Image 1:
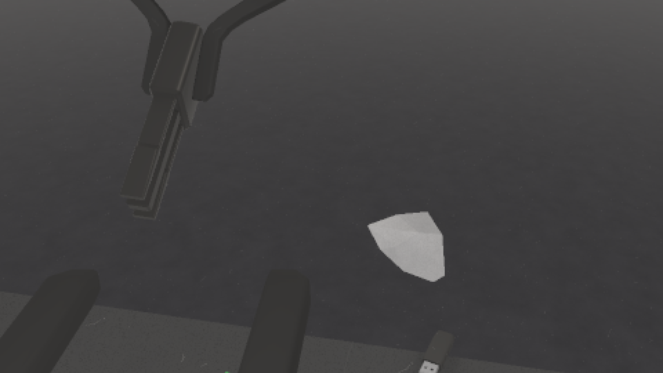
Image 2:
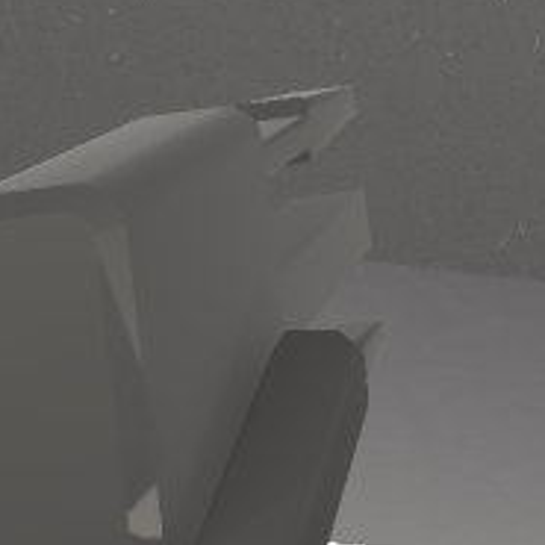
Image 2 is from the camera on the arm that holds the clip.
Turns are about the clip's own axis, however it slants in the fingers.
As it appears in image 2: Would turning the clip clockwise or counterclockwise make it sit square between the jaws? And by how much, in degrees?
7.5 deg clockwise
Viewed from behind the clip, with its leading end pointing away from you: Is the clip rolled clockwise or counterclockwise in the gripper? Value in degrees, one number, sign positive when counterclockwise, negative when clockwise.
7.5
